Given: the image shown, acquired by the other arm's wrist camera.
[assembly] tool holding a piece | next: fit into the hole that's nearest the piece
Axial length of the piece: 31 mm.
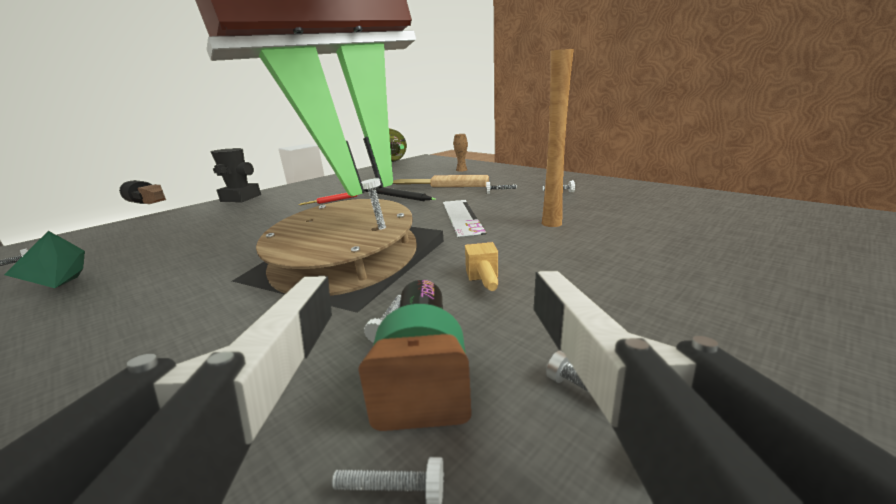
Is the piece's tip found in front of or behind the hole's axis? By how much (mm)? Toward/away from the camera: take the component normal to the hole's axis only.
2.1 mm in front
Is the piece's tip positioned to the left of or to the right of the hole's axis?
right
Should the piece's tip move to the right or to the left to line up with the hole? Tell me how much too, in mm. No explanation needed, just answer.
3.9 mm left
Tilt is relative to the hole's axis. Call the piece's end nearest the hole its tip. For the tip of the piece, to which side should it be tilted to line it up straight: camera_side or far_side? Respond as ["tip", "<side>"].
["tip", "far_side"]
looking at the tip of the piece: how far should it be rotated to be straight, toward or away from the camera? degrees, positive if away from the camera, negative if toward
+7.8°
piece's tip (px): [382, 228]
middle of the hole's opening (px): [376, 228]
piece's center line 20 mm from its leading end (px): [374, 198]
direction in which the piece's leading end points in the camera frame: [0.18, 0.91, 0.37]
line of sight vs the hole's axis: 66.5°
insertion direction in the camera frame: [0.09, 0.87, 0.49]
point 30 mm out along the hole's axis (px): [366, 184]
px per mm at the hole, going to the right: 1.6
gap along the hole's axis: 0.4 mm
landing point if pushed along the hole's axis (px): [382, 228]
